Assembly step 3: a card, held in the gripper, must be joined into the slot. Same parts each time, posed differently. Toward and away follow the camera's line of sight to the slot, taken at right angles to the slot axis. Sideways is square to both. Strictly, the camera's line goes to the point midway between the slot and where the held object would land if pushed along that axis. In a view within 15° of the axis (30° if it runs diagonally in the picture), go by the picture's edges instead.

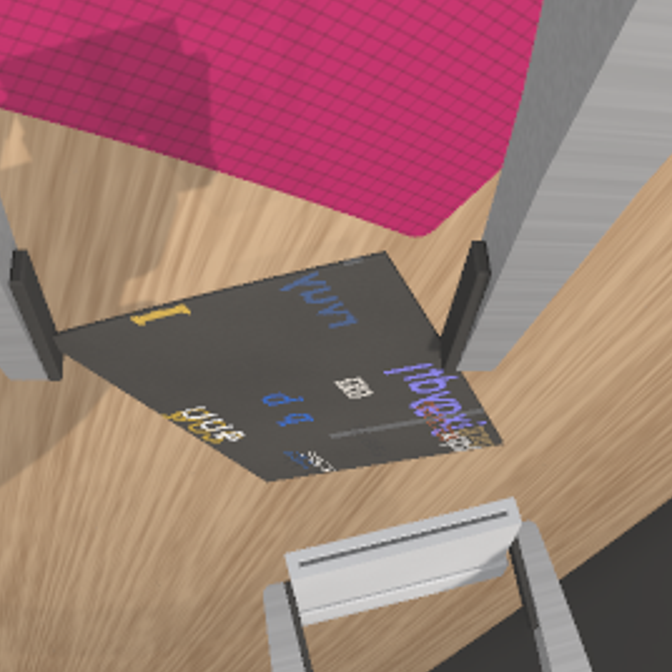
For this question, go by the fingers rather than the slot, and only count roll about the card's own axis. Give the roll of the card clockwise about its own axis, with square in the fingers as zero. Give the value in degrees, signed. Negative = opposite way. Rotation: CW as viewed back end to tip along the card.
-1
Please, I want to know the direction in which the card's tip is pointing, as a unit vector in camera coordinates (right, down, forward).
[0.41, 0.23, 0.88]
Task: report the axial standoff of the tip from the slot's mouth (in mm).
36.7

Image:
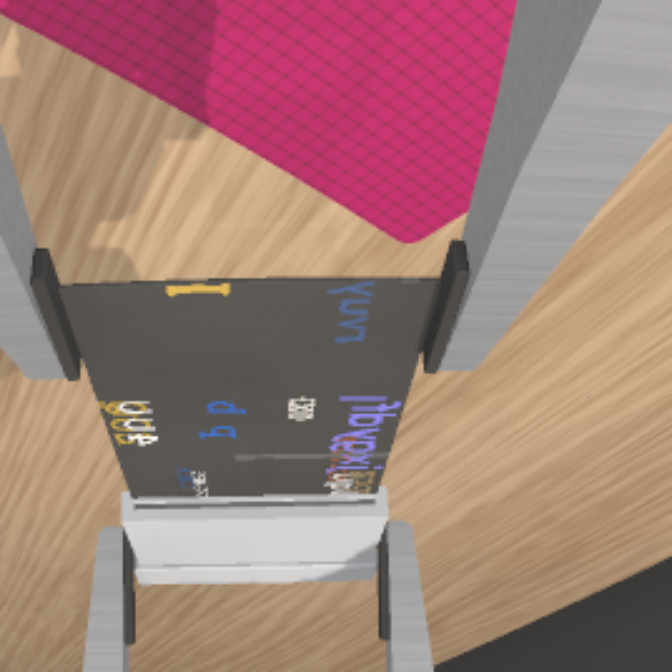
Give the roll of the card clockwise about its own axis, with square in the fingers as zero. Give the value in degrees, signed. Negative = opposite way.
0
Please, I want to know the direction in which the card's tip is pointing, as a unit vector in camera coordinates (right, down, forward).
[0.01, 0.34, 0.94]
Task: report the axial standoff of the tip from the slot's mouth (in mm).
6.1

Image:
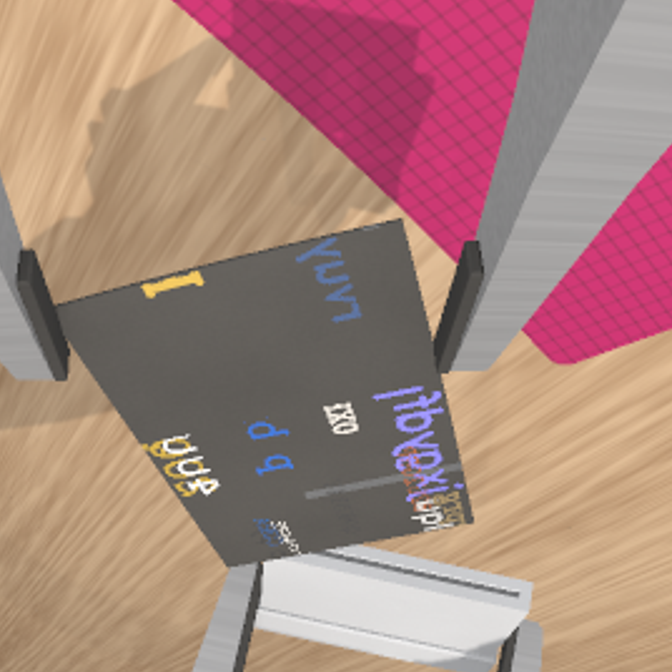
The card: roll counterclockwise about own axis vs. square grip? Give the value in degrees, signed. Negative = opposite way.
+1
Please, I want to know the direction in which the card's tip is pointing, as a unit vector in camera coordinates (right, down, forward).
[0.30, 0.50, 0.82]
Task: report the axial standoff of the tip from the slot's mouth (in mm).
8.6

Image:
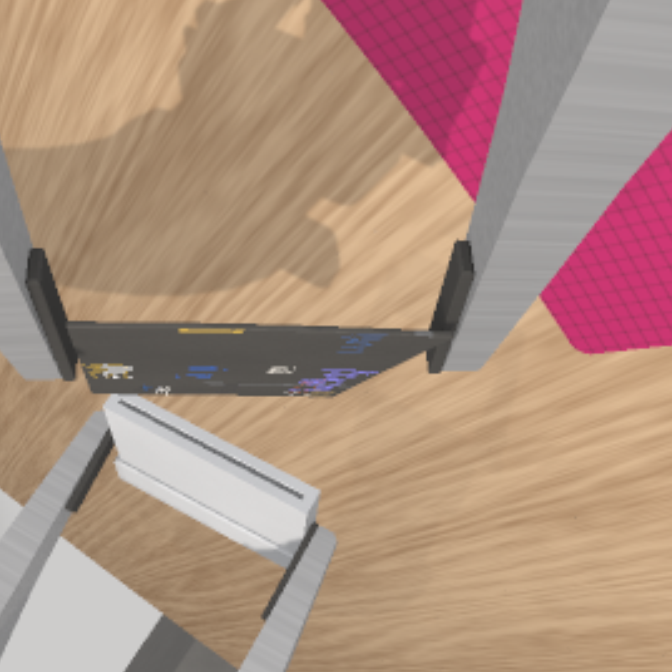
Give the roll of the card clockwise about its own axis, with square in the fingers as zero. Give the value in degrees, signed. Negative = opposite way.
+1
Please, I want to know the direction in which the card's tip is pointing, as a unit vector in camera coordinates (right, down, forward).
[-0.12, -0.01, 0.99]
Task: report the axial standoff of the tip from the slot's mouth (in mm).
31.8

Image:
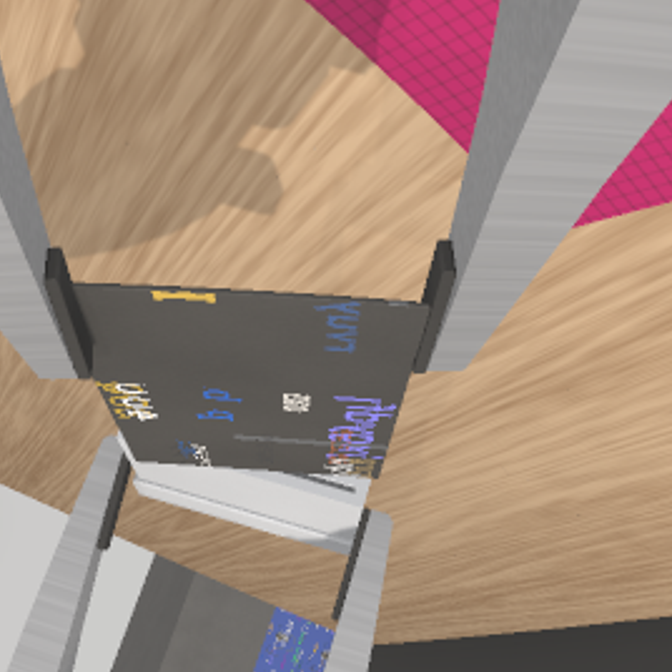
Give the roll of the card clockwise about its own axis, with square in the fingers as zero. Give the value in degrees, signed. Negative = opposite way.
+6
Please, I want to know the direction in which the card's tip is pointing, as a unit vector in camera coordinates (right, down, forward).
[0.04, 0.25, 0.97]
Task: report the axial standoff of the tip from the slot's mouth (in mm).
10.0

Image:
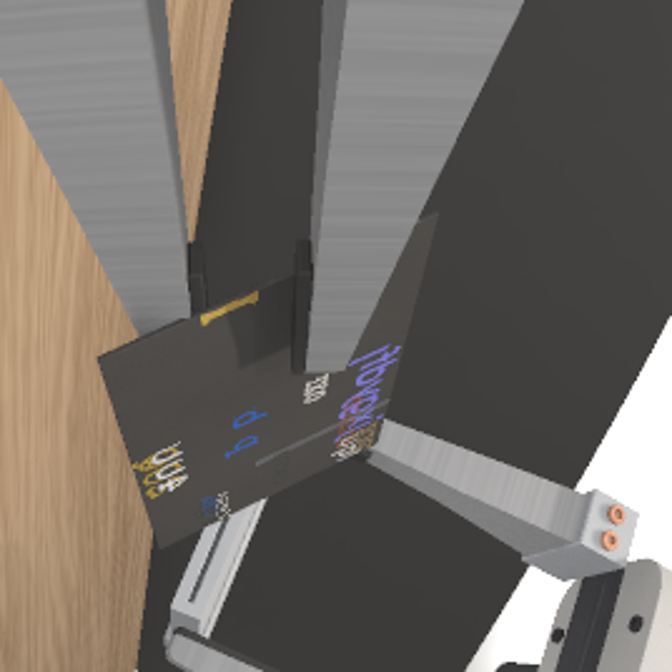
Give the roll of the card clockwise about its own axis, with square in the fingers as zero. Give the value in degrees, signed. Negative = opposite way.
-26
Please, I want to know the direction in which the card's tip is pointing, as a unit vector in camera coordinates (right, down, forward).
[0.01, 0.34, 0.94]
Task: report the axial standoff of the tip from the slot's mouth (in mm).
8.0

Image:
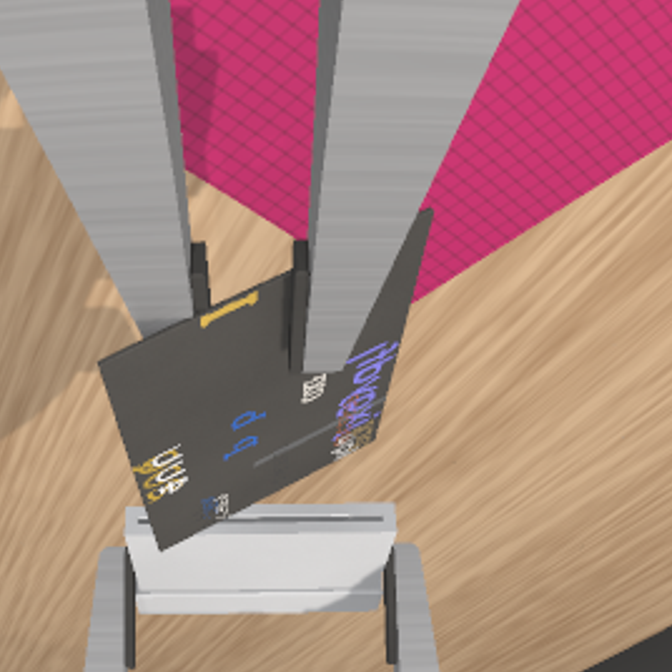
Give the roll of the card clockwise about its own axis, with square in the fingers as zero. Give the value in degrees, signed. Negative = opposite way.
-28
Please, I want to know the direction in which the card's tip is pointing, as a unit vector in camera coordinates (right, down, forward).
[0.01, 0.34, 0.94]
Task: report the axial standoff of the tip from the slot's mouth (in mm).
3.9
